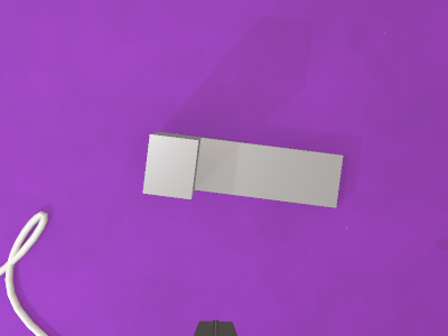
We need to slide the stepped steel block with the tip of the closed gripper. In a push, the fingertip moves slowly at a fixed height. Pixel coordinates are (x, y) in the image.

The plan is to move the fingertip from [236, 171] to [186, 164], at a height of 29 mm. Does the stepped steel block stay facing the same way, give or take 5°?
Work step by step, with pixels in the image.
In the image, it goes mostly left.
The center of mass is at [211, 166].
The push's line passes through the center of mass.
Pushing left, through the center of mass, slides it with almost no turn.
Answer: Yes
